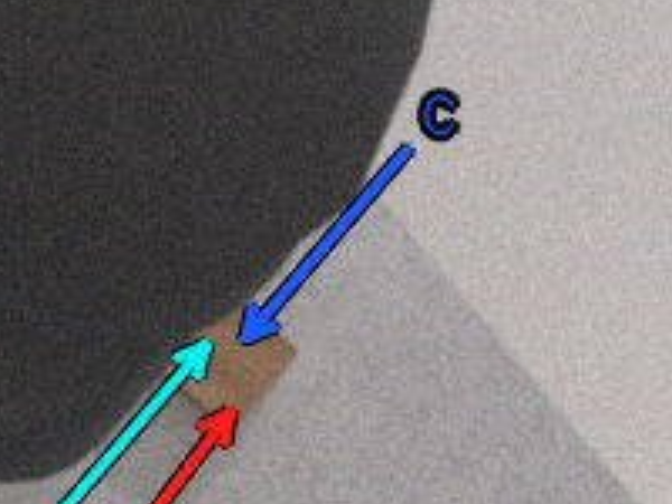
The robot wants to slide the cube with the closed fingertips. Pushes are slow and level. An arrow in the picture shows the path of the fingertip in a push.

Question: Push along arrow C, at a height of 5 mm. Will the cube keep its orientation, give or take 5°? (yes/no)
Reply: yes
